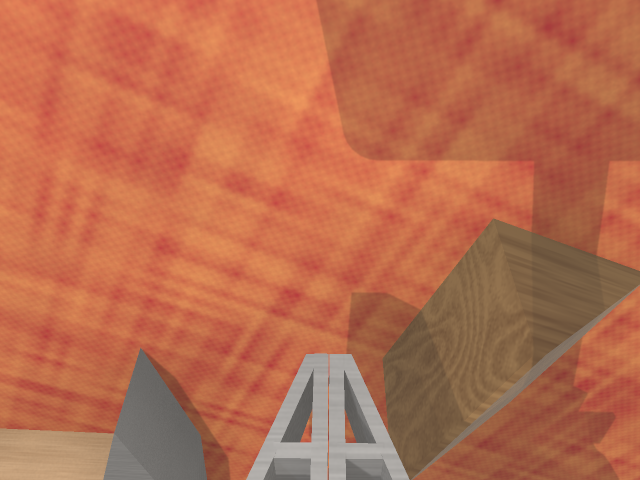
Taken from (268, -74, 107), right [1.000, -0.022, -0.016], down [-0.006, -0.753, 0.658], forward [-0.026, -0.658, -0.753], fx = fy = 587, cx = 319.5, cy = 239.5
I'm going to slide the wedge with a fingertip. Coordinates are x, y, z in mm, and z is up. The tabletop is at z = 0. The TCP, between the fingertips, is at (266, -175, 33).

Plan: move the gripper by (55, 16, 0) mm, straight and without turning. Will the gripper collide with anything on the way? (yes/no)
yes
